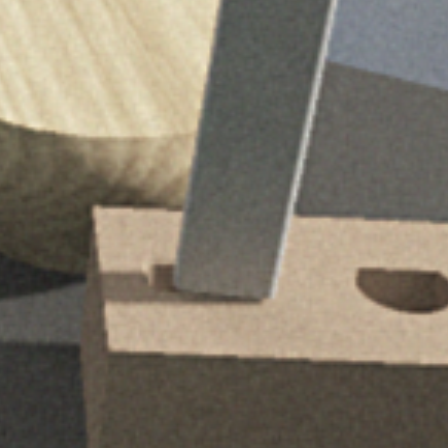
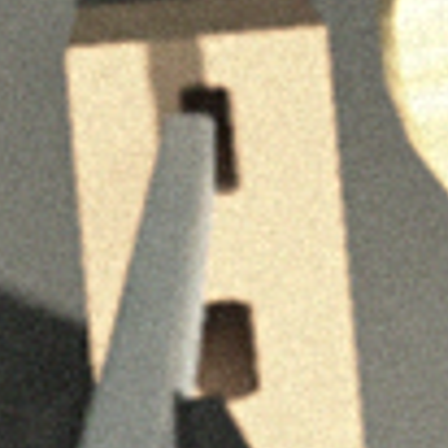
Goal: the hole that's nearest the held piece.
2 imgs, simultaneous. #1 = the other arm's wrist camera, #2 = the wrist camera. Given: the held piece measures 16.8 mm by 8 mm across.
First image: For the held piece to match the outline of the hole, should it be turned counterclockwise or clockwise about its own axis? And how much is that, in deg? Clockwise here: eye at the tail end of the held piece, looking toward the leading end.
counterclockwise, 4°

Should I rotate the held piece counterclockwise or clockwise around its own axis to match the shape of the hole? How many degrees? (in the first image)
counterclockwise, 4°

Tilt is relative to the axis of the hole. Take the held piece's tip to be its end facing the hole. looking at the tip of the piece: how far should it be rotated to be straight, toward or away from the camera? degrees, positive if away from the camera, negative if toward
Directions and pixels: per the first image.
-6°

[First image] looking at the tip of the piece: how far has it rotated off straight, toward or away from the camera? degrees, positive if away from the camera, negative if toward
+6°

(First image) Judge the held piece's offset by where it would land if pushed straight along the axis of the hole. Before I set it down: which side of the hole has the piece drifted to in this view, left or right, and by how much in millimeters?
Right, 4.1 millimeters

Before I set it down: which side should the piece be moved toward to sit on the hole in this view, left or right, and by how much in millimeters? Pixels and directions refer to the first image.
Left, 4.1 millimeters

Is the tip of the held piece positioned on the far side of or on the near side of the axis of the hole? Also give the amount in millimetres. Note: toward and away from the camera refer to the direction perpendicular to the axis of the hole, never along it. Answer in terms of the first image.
near side, 2.9 mm

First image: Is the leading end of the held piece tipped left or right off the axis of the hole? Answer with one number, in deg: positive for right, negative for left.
-2

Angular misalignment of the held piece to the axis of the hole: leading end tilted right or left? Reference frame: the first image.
left

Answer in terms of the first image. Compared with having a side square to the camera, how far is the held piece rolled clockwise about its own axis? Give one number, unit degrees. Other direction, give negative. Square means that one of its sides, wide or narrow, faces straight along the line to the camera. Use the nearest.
-10
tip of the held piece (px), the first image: x=224, y=279
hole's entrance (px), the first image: x=199, y=275
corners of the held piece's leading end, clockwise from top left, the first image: x=173, y=259, x=272, y=269, x=275, y=300, x=174, y=289
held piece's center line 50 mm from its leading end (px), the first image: x=272, y=21
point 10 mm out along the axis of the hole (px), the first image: x=206, y=224
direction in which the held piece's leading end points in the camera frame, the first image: [-0.09, 0.85, 0.52]
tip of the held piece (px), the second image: x=189, y=165
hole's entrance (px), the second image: x=209, y=138
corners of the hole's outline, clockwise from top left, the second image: x=178, y=88, x=230, y=84, x=239, y=188, x=187, y=193
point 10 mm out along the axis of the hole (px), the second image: x=212, y=159
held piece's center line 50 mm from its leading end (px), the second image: x=162, y=314
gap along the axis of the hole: 1.9 mm
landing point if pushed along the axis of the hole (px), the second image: x=188, y=161
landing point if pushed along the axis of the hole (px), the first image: x=222, y=288

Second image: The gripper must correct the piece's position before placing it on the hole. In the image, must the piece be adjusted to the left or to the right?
To the right
